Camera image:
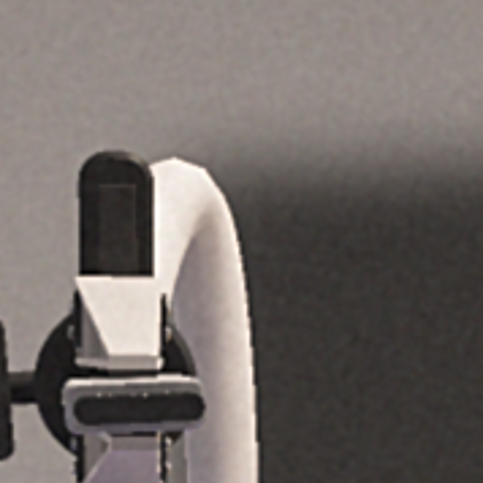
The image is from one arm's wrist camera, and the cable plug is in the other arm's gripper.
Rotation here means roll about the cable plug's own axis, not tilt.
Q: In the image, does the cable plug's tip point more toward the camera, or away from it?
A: Toward
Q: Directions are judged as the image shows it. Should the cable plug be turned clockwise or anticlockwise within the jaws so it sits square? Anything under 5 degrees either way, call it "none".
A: none
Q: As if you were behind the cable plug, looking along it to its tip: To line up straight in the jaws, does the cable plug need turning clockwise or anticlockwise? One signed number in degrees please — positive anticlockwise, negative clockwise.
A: 3
